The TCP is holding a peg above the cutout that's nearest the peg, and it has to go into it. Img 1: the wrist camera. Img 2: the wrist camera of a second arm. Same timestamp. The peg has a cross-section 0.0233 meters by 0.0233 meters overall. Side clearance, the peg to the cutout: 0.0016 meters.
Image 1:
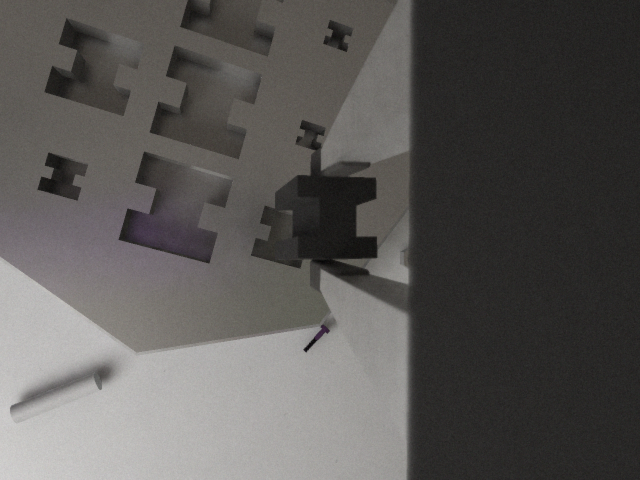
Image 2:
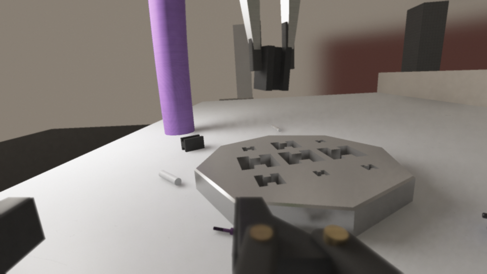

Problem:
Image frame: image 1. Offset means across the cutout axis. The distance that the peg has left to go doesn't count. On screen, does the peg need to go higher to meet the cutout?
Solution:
No
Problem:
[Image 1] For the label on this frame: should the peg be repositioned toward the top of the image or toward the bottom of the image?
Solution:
Bottom
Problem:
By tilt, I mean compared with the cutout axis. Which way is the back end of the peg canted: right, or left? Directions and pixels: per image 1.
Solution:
It's canted right.
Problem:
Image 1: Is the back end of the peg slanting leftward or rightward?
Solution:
It slants rightward.
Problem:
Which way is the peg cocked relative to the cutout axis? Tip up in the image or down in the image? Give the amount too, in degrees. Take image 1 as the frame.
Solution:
4° down
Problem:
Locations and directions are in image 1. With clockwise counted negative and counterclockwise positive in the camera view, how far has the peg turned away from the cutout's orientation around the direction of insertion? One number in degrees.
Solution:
+15°
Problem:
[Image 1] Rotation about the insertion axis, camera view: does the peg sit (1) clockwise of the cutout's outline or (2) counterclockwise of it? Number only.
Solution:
2
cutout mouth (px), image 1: [282, 237]
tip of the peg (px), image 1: [307, 226]
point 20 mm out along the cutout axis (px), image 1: [287, 238]
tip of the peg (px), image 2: [270, 89]
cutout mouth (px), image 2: [269, 179]
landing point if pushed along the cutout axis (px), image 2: [273, 177]
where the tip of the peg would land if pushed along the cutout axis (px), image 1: [278, 226]
